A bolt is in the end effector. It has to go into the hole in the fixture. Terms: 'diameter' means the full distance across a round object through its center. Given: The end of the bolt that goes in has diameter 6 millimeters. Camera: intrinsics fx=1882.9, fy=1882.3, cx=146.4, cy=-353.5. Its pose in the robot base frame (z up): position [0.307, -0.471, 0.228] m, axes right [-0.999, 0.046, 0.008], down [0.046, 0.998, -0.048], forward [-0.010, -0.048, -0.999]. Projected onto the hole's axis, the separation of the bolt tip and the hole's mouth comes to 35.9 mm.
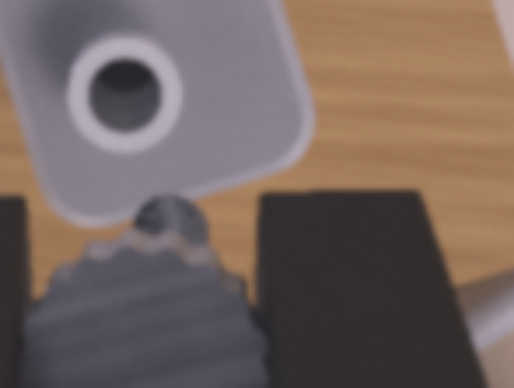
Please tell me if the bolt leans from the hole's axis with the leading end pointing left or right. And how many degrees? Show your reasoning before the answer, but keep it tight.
Leading end at (171, 233)
30 mm back along its center line: (146, 357)
If it were straight, that would be at (182, 370)
The difference has a component of 35.6 px left
At about 17.34 px/mm, that's 35.6 / 17.34 = 2.1 mm
Its back end leans asin(2.1 / 30) = 4° that way, so its leading end points right
=> right, 4°
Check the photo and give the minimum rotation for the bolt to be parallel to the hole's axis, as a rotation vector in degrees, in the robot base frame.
[-2, -4, 0]
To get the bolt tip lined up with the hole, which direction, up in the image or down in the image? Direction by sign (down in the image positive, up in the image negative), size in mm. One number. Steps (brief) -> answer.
Leading end at (171, 233), hole at (125, 95)
Gap along the axis ≈ 35.9 mm
Pushed straight in, it lands at (163, 131)
Its miss has a component of 36.1 px down in the image
Scale that way ≈ 10.91 px/mm
Offset = 36.1 / 10.91 = 3.3 mm
=> -3.3
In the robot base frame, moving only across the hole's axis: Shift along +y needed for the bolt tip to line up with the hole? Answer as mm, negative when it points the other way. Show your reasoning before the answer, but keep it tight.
Move right ≈ -3.5 mm, along [-1.00, 0.05, 0.00]
Move down in the image ≈ -3.3 mm, along [0.05, 1.00, 0.00]
y: -3.5 × 0.05 + -3.3 × 1.0 = -3.5 mm
=> -3.5
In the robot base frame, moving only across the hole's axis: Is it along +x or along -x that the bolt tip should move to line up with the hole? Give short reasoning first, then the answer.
Move right ≈ -3.5 mm, along [-1.00, 0.05, 0.00]
Move down in the image ≈ -3.3 mm, along [0.05, 1.00, 0.00]
x: -3.5 × -1.0 + -3.3 × 0.05 = 3.3 mm
=> +x
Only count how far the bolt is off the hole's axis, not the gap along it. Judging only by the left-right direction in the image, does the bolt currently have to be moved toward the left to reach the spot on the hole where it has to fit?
Yes
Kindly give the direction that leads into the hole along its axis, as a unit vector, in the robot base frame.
[0.00, 0.00, -1.00]
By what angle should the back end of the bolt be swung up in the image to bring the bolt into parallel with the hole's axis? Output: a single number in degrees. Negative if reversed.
-1
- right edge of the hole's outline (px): (163, 95)
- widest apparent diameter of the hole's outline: 77 px
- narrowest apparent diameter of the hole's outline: 76 px
